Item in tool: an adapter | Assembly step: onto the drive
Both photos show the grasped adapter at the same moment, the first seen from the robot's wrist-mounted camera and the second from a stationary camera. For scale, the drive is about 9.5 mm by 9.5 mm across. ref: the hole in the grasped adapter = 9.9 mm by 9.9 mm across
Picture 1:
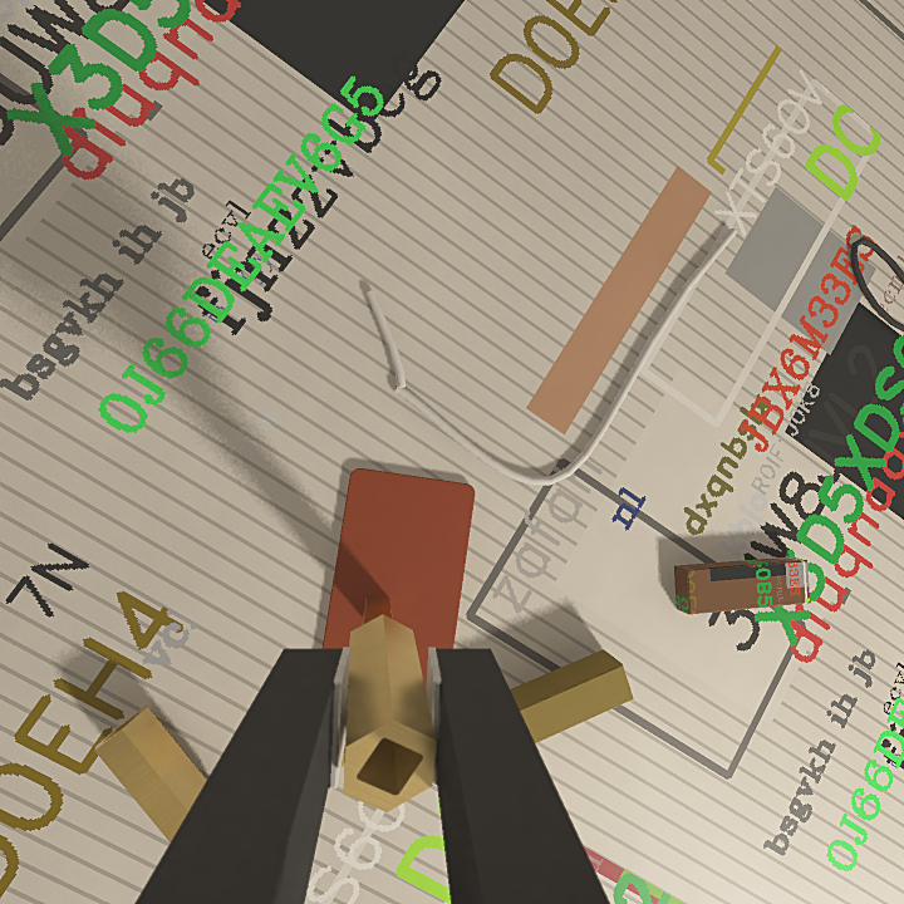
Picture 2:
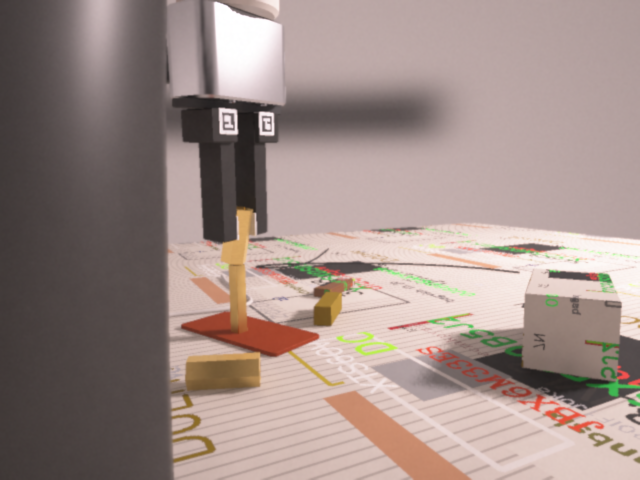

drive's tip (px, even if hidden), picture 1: (377, 660)
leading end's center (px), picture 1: (380, 647)
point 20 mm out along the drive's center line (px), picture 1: (378, 692)
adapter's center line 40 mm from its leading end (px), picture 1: (389, 756)
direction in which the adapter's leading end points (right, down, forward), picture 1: [-0.19, -0.15, 0.97]
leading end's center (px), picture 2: (233, 261)
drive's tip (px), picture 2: (236, 264)
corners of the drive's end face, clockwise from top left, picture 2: (228, 264), (237, 263), (245, 264), (236, 266)
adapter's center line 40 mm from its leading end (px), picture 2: (239, 211)
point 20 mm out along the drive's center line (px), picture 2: (235, 239)
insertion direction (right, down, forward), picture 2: [0.01, 0.99, 0.13]
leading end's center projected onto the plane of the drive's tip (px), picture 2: (233, 264)
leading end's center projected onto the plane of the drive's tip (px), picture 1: (380, 644)

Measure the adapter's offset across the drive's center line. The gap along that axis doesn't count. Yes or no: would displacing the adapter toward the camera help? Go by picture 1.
No

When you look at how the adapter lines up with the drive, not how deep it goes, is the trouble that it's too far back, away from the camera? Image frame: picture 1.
No

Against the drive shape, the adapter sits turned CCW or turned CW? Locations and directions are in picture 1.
CW

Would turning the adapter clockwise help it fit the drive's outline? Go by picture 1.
No.

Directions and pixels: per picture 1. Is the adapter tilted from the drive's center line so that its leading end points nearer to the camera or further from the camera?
nearer

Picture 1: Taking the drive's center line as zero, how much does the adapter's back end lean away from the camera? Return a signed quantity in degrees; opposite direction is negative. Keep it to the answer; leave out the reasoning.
11

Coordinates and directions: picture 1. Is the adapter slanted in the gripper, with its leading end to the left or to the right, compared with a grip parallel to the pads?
left

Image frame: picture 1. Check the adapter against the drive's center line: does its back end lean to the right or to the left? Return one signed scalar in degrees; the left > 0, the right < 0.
-1

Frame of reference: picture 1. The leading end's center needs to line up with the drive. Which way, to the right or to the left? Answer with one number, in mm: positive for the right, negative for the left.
-1
